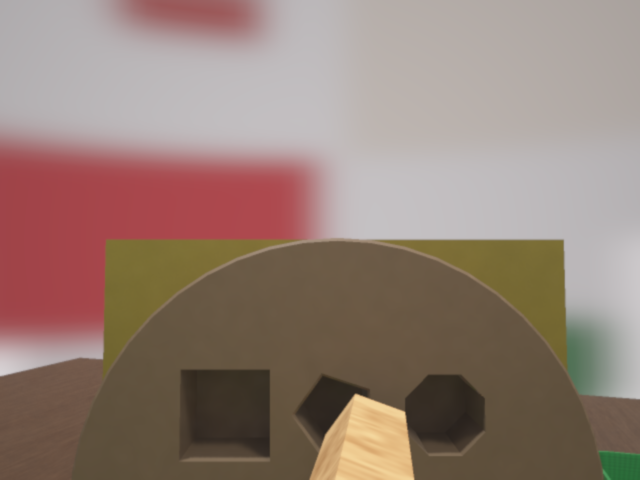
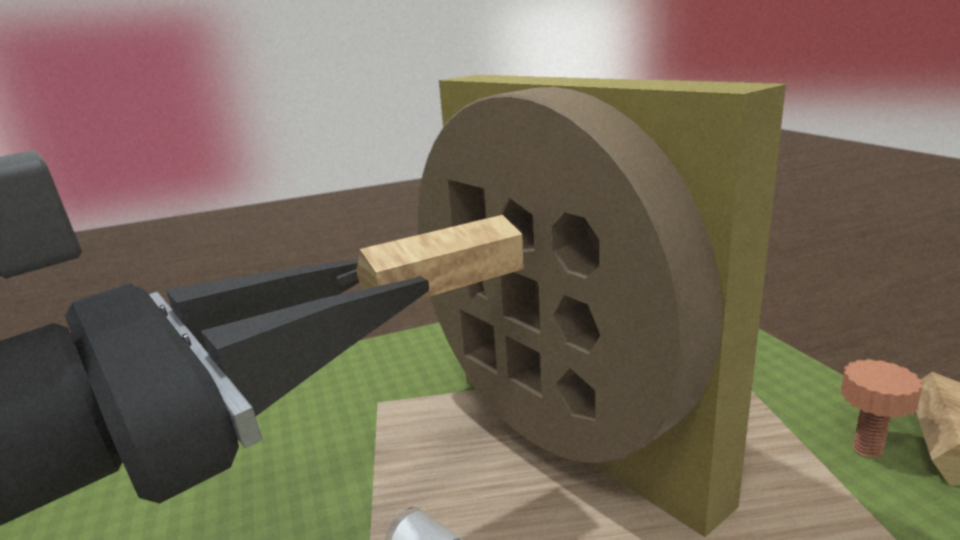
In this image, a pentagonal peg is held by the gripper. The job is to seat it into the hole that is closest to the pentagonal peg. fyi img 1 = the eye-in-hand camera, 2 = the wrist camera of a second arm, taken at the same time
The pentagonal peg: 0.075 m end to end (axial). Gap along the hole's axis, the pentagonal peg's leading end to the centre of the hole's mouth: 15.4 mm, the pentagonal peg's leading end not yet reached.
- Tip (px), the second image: (508, 245)
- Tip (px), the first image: (369, 436)
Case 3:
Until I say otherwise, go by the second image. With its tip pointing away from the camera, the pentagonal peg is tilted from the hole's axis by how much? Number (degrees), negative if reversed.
-7
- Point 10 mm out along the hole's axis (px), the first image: (335, 423)
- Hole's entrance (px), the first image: (335, 415)
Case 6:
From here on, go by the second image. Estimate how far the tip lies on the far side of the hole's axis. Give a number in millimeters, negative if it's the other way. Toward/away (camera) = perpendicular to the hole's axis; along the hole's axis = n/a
-9.3
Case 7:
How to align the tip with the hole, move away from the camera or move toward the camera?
Away
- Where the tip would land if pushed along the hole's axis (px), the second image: (531, 237)
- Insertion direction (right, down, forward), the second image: [0.78, -0.29, 0.55]
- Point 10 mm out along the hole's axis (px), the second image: (501, 232)
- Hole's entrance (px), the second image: (516, 227)
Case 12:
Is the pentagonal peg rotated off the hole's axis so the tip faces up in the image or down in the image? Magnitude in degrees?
Down, 4 deg
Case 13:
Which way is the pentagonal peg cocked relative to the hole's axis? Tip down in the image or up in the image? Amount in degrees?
Down, 4 deg
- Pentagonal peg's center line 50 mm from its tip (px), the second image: (418, 269)
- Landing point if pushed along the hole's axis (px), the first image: (365, 422)
